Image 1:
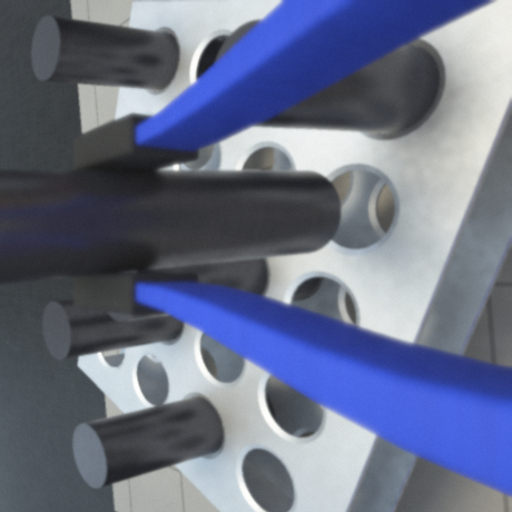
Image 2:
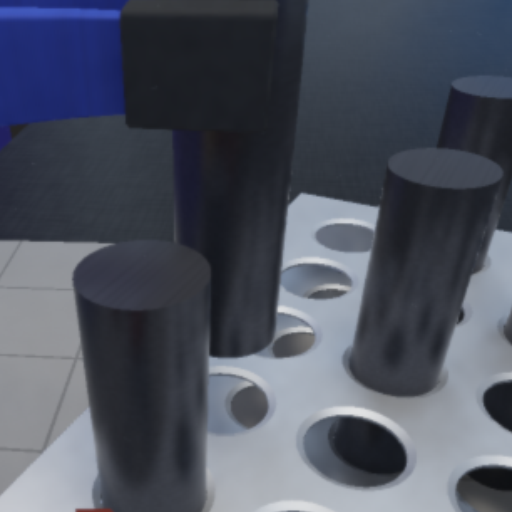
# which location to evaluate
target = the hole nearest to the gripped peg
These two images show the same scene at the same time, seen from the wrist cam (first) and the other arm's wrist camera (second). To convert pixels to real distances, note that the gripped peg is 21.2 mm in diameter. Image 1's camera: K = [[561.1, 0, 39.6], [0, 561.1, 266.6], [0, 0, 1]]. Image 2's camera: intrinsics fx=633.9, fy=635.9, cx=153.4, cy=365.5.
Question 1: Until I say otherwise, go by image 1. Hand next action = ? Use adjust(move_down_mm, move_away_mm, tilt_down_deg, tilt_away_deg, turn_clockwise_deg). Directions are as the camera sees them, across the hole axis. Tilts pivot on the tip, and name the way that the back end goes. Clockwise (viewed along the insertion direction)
adjust(0.0, 0.0, 0, 0, 0)

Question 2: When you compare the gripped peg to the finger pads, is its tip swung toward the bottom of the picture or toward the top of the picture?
up
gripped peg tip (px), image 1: (302, 212)
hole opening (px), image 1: (352, 209)
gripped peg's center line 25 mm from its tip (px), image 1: (230, 215)
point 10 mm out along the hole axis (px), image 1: (328, 211)
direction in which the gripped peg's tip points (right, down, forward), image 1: [0.89, -0.08, 0.45]
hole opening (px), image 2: (222, 399)
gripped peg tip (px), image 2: (225, 328)
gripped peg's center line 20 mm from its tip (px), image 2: (228, 243)
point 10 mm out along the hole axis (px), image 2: (224, 365)
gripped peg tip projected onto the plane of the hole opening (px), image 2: (222, 399)
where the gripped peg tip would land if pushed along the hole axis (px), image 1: (352, 209)
